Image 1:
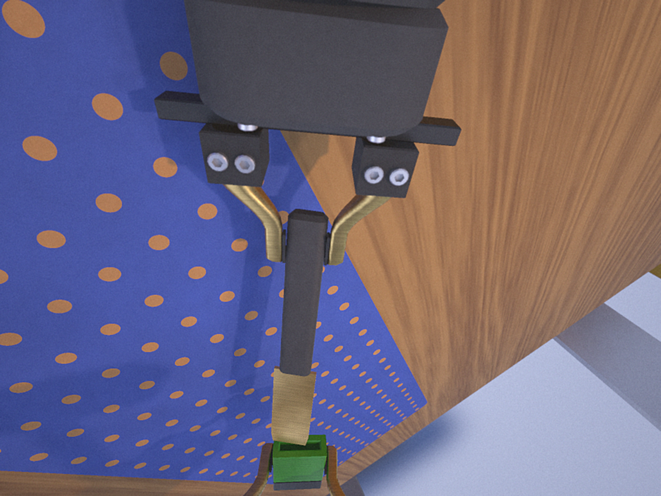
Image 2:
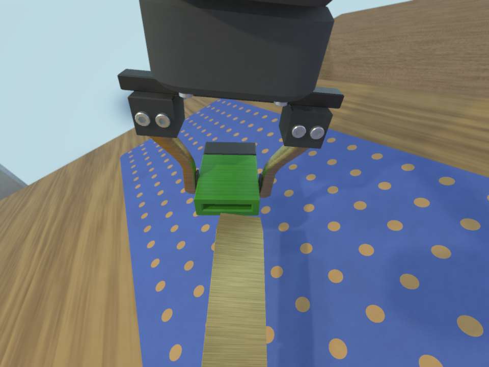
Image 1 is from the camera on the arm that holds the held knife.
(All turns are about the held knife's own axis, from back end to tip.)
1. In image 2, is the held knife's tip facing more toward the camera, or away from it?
Away

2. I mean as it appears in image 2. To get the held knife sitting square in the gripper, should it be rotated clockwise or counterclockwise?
Counterclockwise
